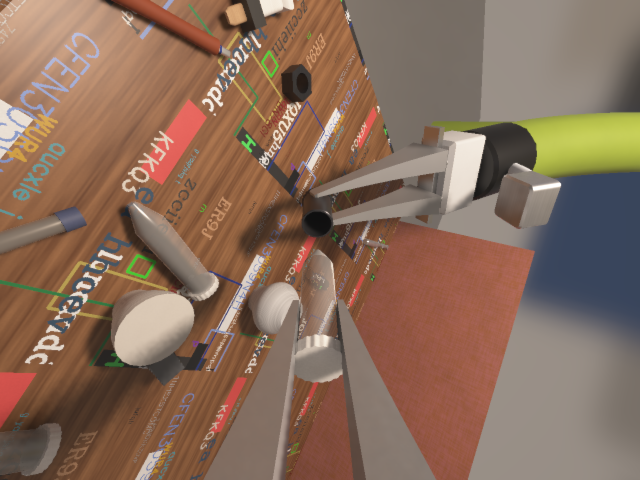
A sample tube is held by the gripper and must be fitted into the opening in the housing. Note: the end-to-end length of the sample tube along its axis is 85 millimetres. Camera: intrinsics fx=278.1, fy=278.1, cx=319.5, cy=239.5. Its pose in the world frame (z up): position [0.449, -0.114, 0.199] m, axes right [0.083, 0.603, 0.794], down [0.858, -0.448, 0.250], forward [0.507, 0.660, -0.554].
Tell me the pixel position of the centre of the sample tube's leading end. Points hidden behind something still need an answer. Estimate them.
x=317, y=252
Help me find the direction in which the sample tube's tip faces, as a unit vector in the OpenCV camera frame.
[-0.01, -0.51, 0.86]
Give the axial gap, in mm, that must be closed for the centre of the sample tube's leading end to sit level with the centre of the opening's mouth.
24 mm
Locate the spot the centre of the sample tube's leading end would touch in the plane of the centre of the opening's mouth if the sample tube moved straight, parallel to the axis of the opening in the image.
x=317, y=235
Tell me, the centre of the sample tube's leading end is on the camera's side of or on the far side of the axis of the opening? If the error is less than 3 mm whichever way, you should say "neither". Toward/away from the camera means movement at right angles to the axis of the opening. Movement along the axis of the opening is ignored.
Far side
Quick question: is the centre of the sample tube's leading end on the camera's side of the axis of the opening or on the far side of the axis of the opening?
Far side
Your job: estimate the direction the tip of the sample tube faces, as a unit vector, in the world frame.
[0.00, 0.79, -0.61]
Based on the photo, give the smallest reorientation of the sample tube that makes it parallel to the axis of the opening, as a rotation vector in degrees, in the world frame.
[0, 0, 0]
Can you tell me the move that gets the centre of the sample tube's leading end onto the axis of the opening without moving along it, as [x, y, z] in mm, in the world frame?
[-9.4, 0.4, 0.5]
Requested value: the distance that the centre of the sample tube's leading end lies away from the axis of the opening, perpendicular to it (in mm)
9 mm
